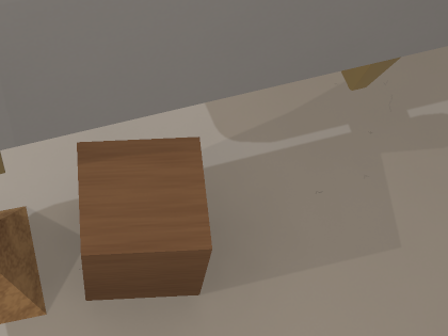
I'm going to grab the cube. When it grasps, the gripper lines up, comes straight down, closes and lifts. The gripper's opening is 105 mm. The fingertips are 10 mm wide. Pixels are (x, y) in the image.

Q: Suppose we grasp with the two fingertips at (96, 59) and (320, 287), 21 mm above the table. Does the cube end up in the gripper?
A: No
